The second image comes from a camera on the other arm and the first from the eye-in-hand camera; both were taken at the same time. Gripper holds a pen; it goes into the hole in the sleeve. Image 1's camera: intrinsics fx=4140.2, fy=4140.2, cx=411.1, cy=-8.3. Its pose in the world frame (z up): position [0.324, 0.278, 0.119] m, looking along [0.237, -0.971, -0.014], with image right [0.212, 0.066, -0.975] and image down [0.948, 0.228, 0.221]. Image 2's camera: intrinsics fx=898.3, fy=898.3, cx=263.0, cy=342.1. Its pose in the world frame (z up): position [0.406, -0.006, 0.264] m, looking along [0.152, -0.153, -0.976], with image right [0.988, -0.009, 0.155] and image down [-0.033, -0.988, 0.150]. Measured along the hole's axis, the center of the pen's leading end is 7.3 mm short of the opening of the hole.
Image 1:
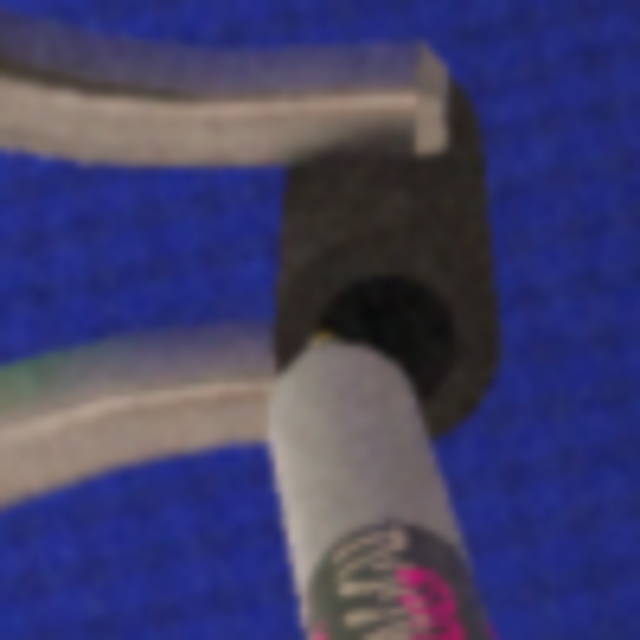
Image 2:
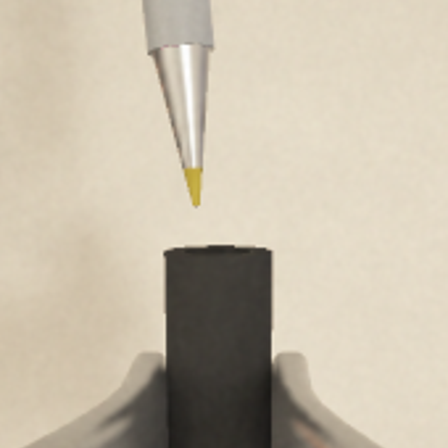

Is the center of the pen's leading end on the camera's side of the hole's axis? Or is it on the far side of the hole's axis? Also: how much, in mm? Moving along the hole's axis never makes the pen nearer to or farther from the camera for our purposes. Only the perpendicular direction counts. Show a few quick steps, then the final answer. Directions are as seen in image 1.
Image 1: leading end at x=322, y=339, hole at x=387, y=342
Image 2: leading end at x=196, y=206, hole at x=218, y=251
Let g be the gap along the axis, d the offset away from image 1's camera, and s the offset to the right in image 1
s ≈ -4.8 mm
In image 1 it looks -0.3 mm out along the axis: 0.32 g + 0.95 d + 0.02 s = -0.3
In image 2 it looks 6.7 mm out along the axis: 0.99 g - 0.01 d + 0.11 s = 6.7
Solving: g = 7.3 mm, d = -2.7 mm
Answer: Camera's side, 2.7 mm

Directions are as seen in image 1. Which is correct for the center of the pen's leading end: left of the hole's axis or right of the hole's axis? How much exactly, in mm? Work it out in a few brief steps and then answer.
Leading end at x=322, y=339, hole at x=387, y=342
Gap along the axis ≈ 7.3 mm
Pushed straight in, it lands at x=323, y=308
Its miss has a component of 64.4 px left
Scale that way ≈ 13.54 px/mm
Offset = 64.4 / 13.54 = 4.8 mm
Answer: Left, 4.8 mm

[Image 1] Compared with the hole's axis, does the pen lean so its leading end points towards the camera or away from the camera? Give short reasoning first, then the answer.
Leading end at x=322, y=339
50 mm back along its center line: x=371, y=531
If it were straight, that would be at x=312, y=606
The difference has a component of 73.7 px towards the camera
At about 15.55 px/mm, that's 73.7 / 15.55 = 4.7 mm
Its back end leans asin(4.7 / 50) = 5° that way, so its leading end points away from the camera
Answer: Away

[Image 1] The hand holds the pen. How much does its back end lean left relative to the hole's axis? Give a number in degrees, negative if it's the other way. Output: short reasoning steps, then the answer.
Leading end at x=322, y=339
50 mm back along its center line: x=371, y=531
If it were straight, that would be at x=312, y=606
The difference has a component of 58.4 px right
At about 16.6 px/mm, that's 58.4 / 16.6 = 3.5 mm
Its back end leans asin(3.5 / 50) = 4° that way, so its leading end points left
Answer: -4

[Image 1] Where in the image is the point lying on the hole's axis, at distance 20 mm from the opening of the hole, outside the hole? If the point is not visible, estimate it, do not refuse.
x=388, y=435

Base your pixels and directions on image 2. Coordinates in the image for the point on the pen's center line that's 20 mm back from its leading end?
x=183, y=69

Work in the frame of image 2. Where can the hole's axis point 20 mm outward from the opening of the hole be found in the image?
x=216, y=119

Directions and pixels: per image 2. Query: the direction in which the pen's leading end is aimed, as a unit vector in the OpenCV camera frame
[0.09, 0.99, 0.13]

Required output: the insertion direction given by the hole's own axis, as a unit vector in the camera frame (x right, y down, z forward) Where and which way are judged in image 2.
[0.00, 0.98, 0.21]

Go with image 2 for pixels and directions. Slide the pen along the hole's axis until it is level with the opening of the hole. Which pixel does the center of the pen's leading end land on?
x=197, y=254

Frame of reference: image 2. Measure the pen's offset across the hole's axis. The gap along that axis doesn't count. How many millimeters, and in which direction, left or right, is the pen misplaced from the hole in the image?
3.2 mm, left

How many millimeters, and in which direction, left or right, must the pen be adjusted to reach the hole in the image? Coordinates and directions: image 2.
3.2 mm, right
